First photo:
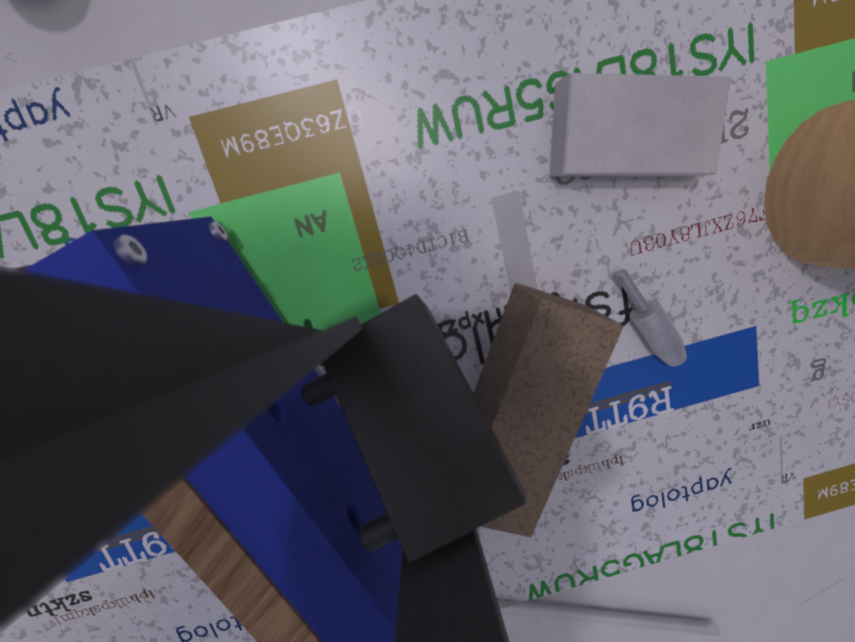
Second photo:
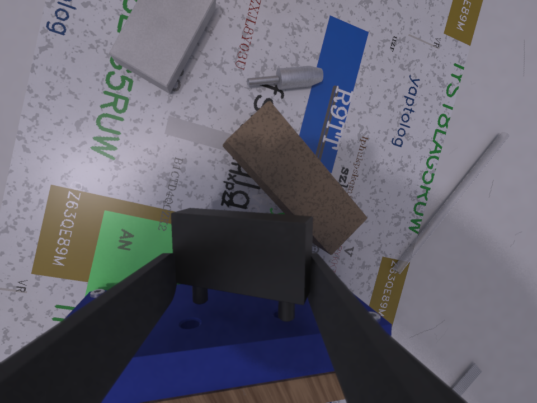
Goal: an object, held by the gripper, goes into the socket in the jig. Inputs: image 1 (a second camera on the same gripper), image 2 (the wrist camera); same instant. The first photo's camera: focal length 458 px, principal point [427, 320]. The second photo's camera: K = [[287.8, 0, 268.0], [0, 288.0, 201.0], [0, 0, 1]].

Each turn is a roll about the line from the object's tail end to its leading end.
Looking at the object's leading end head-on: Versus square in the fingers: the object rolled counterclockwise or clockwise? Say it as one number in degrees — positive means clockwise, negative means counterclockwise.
-20.9
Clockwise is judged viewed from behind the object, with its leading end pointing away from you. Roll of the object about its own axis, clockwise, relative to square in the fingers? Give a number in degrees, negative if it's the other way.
20.9
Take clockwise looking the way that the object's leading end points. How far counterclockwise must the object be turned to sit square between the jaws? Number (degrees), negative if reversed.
20.9
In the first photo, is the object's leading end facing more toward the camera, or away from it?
Away
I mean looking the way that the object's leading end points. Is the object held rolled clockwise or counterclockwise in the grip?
Clockwise
